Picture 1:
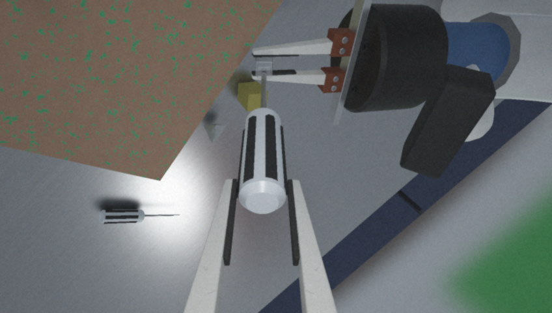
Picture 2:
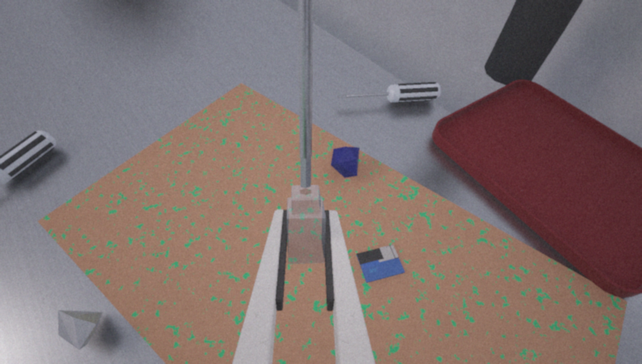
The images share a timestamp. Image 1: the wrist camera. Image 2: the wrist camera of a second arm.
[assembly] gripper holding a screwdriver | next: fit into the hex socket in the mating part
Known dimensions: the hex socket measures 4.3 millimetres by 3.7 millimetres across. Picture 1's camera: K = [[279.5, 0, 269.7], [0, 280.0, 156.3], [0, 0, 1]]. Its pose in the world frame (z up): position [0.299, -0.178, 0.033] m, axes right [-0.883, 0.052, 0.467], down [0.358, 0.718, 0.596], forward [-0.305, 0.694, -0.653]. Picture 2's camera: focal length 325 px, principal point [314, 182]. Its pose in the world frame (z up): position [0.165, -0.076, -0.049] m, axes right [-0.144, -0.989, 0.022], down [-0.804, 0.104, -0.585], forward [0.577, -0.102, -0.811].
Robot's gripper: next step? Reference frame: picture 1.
It's lined up and straight, so slide it straight in.
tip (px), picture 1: [263, 74]
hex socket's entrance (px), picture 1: [263, 73]
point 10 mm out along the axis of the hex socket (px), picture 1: [263, 79]
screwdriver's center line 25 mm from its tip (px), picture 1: [263, 91]
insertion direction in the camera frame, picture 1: [-0.01, -0.65, 0.76]
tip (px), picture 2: [305, 185]
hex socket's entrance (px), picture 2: [305, 191]
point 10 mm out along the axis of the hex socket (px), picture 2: [305, 162]
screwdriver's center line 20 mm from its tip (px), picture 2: [305, 123]
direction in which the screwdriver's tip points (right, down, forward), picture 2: [-0.01, 0.89, 0.45]
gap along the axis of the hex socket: 2.0 mm
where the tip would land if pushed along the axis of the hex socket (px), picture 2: [305, 191]
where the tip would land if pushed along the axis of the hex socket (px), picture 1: [263, 73]
